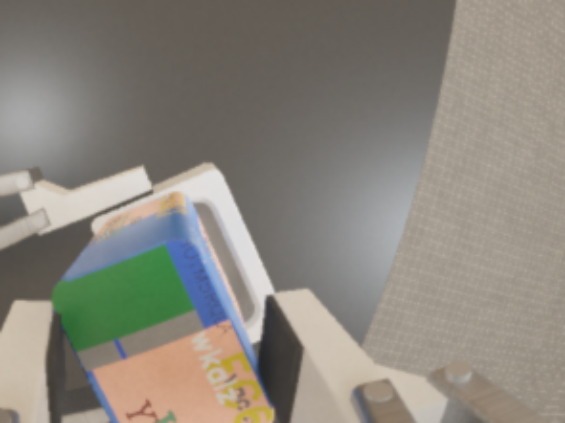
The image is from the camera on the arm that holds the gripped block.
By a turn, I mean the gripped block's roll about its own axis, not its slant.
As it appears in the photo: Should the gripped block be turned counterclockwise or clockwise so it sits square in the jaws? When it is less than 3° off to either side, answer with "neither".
clockwise
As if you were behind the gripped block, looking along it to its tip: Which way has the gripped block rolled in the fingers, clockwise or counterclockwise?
counterclockwise
